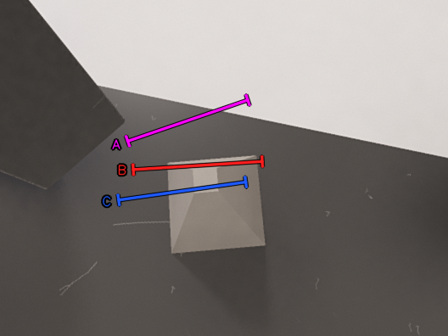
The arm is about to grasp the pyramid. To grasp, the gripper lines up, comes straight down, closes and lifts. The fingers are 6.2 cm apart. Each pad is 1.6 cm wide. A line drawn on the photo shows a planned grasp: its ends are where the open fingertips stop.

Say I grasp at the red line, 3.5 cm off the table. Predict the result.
It's held firmly, and lifts cleanly.
